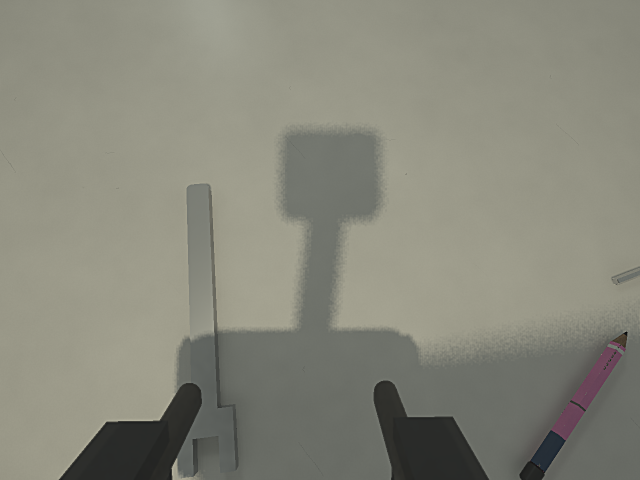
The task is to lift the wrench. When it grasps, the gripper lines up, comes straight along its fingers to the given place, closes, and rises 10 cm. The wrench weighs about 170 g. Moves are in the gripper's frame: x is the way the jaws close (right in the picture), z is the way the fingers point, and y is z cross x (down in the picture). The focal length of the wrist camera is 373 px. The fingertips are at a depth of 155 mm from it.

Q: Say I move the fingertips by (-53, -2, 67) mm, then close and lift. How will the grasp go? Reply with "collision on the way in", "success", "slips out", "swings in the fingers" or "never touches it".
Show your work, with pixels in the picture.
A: Open fingertips: (143, 326) and (265, 325)
Their height above the table: 6 mm
Way in: clear.
The fingers overlap it by 6 mm from their tips.
Width at the pads: 13 mm
Once gripped, the pads press on it about 5° from head-on.
Weight: about 170 g
Center of mass: (203, 329)
The pads can hold that.
Answer: success
